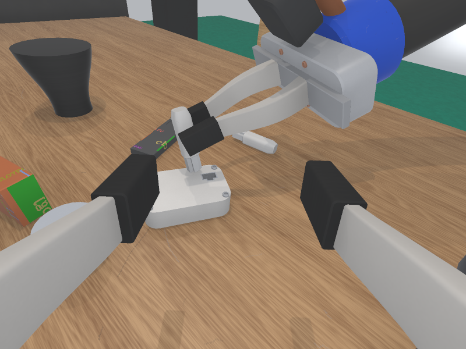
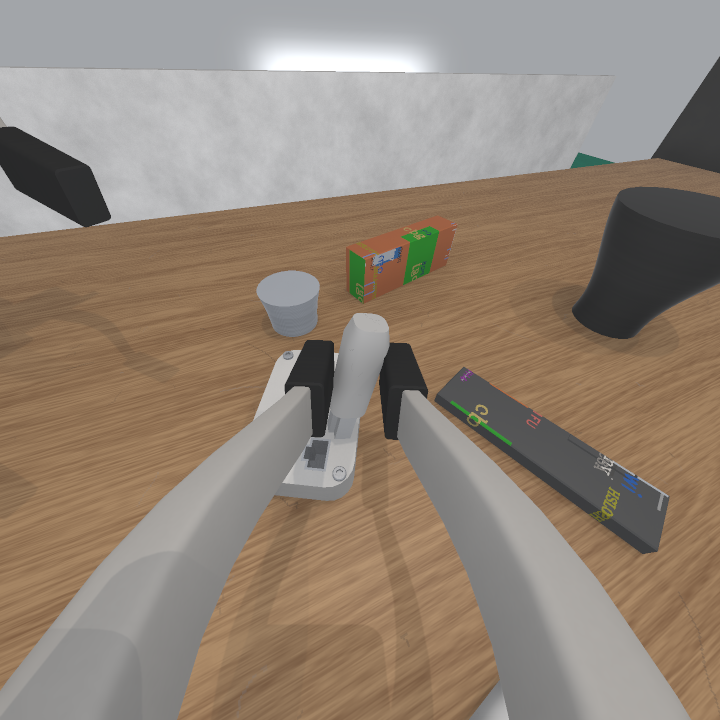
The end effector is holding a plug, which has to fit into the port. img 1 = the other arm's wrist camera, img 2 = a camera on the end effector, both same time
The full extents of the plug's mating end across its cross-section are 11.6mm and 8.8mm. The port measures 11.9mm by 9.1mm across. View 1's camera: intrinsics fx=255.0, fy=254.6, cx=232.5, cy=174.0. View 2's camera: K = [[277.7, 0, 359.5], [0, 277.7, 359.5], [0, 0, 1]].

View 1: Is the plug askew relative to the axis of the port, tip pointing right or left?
right
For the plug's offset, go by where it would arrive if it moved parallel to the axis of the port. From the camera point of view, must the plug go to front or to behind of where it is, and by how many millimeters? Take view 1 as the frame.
To front, 5.3 mm
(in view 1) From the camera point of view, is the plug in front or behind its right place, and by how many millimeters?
Behind, 5.3 mm
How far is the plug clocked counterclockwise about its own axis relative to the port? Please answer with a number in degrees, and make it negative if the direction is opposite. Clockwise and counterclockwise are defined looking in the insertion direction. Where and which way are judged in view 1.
+15.6
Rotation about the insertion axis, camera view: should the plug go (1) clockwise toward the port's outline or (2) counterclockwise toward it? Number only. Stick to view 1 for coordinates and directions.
1
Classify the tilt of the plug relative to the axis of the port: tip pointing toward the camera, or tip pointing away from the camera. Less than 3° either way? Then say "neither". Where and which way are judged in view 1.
toward
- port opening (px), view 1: (209, 175)
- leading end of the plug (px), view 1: (194, 169)
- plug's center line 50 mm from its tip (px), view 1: (180, 114)
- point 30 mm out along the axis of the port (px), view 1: (209, 147)
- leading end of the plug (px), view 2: (340, 427)
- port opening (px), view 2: (318, 453)
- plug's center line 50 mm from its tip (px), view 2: (367, 334)
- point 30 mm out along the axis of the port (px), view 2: (310, 417)
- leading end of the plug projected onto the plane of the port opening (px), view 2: (340, 431)
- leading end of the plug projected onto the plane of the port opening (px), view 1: (194, 172)
